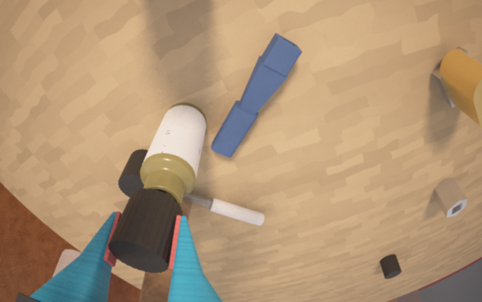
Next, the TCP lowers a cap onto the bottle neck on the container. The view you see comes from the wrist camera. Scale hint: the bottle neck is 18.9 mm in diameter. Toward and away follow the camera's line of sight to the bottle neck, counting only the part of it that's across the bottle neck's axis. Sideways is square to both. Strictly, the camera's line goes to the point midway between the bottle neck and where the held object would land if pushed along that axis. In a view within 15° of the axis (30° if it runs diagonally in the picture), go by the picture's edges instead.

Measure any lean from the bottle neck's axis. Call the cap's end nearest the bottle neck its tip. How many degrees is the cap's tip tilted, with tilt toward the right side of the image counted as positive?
4°
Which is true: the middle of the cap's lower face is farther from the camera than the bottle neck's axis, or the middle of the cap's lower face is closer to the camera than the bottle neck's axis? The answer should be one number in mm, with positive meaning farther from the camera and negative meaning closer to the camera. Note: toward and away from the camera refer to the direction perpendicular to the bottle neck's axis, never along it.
5
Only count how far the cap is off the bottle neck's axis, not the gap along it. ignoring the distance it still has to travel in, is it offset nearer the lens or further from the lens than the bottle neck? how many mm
further from the lens, 5 mm
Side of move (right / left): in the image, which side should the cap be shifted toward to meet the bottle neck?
Right
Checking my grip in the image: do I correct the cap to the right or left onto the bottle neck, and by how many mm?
Right, 1 mm
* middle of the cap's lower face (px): [155, 207]
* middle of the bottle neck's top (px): [160, 200]
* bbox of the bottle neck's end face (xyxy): [141, 186, 180, 213]
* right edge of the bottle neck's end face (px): [180, 206]
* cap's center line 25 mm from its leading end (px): [139, 253]
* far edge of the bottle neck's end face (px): [157, 212]
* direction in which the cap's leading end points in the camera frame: [0.08, -0.61, 0.79]
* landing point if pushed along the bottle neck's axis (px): [156, 205]
